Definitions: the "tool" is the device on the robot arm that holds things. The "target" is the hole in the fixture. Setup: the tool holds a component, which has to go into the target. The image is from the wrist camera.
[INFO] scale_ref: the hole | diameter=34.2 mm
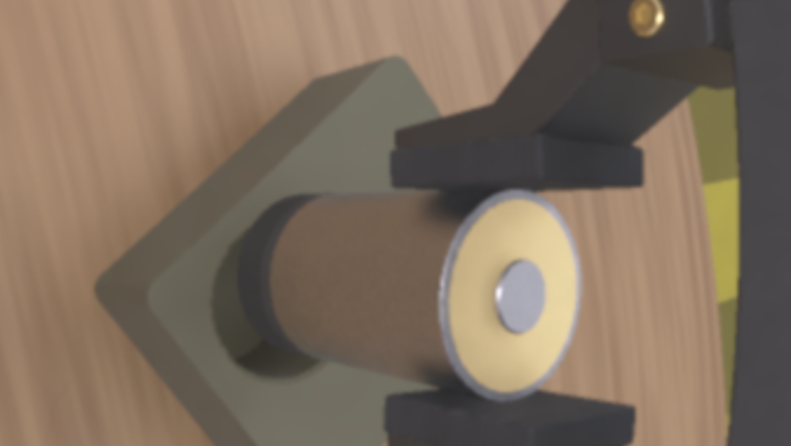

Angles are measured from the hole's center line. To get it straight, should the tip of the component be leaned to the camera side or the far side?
Lean it 3° to the far side.
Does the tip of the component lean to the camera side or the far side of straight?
It leans to the camera side, by 3°.
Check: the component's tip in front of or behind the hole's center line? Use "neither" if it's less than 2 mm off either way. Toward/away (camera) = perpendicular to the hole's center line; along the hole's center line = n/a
neither
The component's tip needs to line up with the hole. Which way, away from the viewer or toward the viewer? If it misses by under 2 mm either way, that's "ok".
ok
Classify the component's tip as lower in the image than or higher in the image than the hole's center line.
Higher
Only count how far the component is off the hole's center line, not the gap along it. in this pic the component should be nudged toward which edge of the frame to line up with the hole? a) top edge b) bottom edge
b
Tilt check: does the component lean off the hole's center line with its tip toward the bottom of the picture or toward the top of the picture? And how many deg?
1° up
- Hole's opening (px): (285, 300)
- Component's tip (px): (304, 273)
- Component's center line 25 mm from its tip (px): (378, 281)
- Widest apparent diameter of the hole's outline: 159 px
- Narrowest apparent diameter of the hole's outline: 134 px
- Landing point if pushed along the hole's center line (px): (285, 272)
